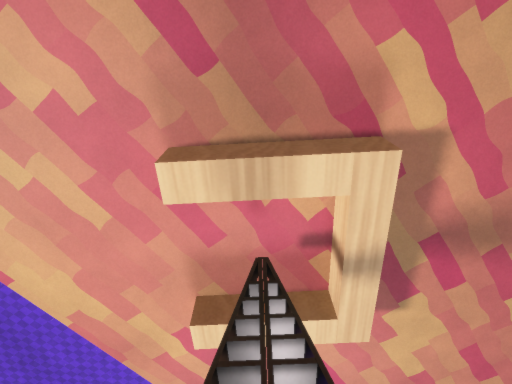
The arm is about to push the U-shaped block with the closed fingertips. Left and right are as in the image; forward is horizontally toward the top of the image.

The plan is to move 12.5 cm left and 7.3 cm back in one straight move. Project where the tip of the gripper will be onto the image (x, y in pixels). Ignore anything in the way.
(65, 356)

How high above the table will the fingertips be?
1.8 cm

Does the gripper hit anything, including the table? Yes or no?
No
